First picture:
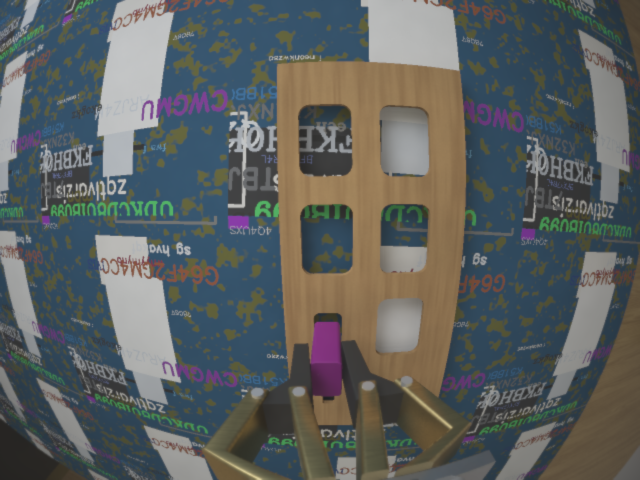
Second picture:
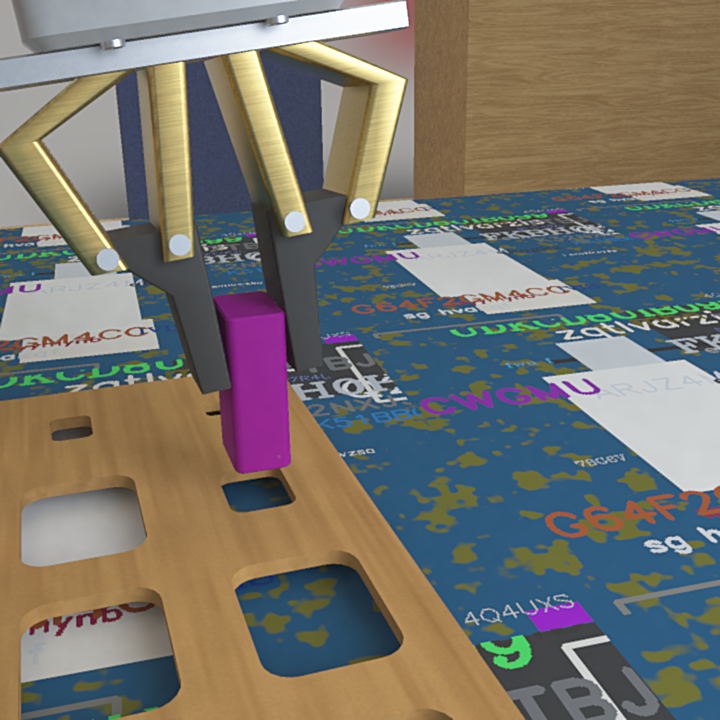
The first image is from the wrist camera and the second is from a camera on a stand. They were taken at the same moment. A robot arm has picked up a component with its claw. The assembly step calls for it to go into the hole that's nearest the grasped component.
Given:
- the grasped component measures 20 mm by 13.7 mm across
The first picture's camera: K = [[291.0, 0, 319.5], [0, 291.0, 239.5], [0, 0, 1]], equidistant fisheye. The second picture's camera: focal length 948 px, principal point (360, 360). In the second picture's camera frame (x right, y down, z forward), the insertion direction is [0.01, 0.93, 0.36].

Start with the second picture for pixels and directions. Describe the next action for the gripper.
It's lined up and straight, so guide it straight in.
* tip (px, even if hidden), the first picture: (327, 337)
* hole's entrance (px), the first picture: (328, 330)
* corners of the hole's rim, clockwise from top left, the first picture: (313, 313), (342, 312), (341, 346), (314, 346)
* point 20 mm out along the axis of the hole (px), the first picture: (327, 348)
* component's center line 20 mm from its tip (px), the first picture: (326, 357)
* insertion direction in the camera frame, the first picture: [0.03, -0.19, 0.98]
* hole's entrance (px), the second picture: (256, 487)
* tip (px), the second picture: (256, 453)
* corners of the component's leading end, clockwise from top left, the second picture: (223, 441), (272, 434), (290, 466), (238, 474)
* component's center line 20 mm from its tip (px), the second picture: (251, 378)
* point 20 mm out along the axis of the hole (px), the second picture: (251, 414)
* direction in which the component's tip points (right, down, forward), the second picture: [0.02, 0.94, 0.35]
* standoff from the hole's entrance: 9.7 mm
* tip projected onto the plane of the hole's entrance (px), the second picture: (258, 488)
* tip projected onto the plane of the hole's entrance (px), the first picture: (327, 329)
